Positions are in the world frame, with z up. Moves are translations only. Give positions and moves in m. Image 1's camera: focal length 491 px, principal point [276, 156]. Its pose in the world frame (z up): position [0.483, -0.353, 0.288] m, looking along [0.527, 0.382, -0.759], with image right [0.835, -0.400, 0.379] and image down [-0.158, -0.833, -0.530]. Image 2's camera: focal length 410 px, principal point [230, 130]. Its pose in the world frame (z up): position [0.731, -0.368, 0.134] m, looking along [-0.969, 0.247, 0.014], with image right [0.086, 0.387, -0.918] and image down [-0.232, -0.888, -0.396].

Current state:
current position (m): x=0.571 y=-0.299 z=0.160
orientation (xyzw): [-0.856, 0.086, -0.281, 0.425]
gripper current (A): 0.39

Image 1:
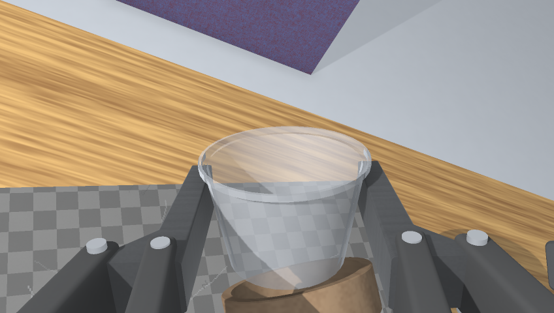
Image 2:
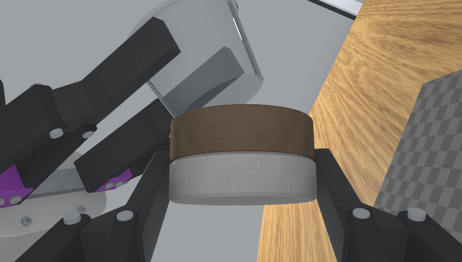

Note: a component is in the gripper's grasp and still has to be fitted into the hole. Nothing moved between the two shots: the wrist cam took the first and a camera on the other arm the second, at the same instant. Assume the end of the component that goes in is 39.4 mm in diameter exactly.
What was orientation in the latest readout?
[-0.856, 0.086, -0.281, 0.425]
